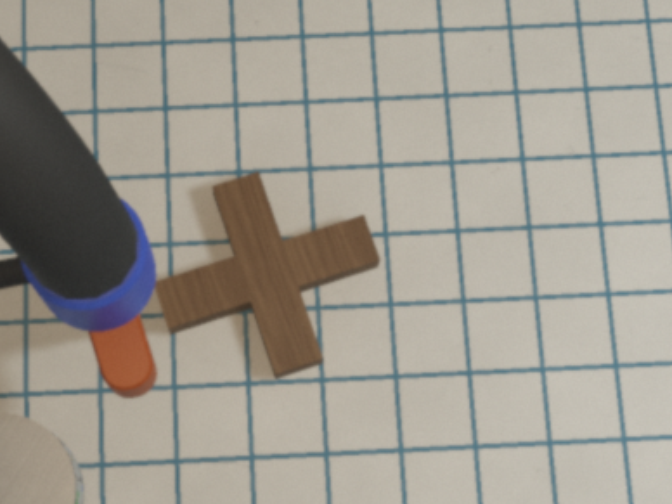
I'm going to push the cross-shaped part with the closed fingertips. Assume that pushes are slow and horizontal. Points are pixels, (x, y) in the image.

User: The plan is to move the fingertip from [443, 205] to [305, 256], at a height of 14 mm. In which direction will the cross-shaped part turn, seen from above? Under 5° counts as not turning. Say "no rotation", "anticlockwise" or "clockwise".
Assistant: no rotation
